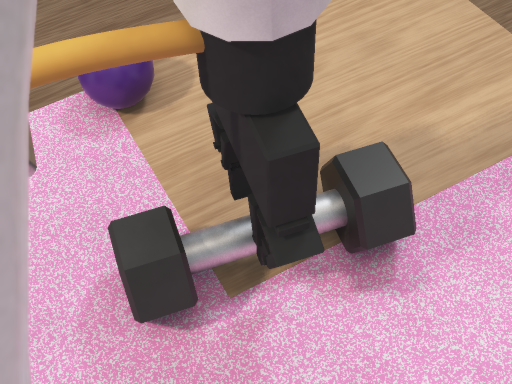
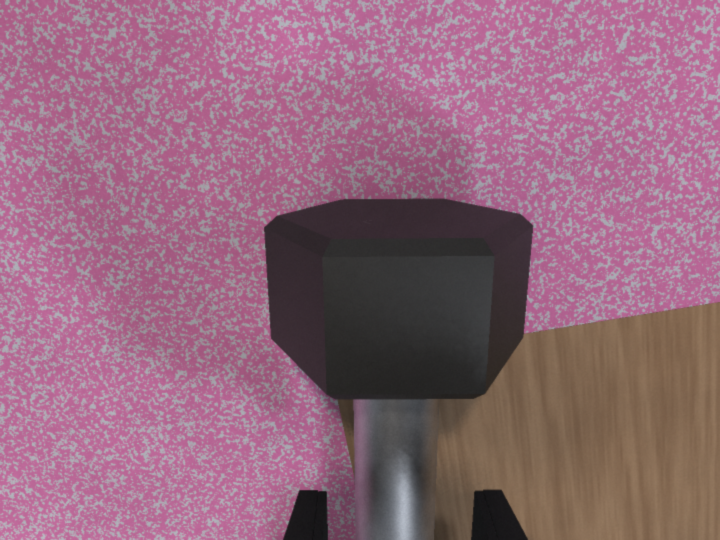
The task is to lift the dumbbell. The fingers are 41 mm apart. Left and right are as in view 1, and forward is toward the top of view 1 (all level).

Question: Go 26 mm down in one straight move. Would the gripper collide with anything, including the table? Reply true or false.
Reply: false
